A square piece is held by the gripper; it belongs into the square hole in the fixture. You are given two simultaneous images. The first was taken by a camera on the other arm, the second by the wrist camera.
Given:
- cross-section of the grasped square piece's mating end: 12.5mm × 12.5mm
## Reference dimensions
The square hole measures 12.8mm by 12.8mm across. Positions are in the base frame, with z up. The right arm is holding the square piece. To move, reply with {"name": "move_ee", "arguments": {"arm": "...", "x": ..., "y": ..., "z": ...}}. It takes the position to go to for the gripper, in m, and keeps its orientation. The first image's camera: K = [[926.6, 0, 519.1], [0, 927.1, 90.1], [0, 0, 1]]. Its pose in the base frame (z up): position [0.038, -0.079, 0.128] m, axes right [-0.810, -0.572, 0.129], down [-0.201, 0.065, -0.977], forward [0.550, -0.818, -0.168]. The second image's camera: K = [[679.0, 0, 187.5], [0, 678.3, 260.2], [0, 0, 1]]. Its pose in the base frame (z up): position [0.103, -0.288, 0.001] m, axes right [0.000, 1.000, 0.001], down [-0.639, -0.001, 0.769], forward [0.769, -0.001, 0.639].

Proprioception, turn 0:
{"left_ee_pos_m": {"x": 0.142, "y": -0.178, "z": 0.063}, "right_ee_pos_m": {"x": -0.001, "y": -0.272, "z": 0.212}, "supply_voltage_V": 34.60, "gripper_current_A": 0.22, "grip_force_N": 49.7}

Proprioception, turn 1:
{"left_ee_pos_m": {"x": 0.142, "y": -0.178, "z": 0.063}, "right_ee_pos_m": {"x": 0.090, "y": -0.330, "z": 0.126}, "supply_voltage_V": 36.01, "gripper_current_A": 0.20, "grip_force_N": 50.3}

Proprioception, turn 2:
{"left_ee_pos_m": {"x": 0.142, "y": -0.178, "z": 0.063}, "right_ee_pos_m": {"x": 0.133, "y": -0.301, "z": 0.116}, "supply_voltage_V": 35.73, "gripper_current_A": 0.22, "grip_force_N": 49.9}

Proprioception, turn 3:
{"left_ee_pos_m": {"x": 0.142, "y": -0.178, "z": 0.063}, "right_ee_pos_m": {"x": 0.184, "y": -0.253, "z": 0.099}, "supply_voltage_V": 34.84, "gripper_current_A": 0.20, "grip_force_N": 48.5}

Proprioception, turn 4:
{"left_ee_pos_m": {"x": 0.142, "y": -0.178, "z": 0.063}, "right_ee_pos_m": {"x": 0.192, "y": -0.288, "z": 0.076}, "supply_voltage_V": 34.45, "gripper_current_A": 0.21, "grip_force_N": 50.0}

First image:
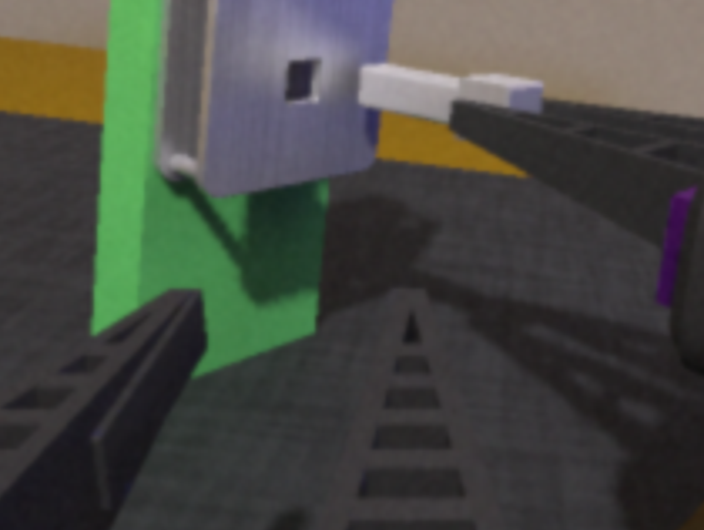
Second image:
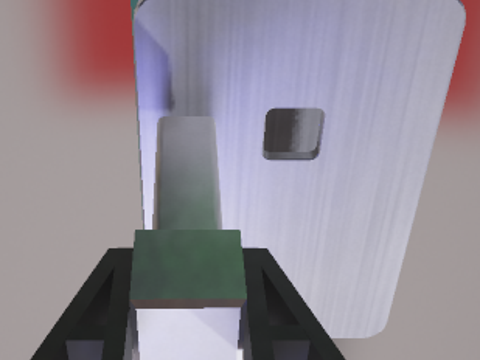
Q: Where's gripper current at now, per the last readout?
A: 0.21 A
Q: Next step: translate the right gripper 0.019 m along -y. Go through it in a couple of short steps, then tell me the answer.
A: Now at {"x": 0.192, "y": -0.288, "z": 0.076}
Move by {"x": 0.000, "y": -0.019, "z": 0.000}
x: 0.192 + 0.000 = 0.192
y: -0.288 - 0.019 = -0.307
z: 0.076 + 0.000 = 0.076
Final answer: {"name": "move_ee", "arguments": {"arm": "right", "x": 0.192, "y": -0.307, "z": 0.076}}
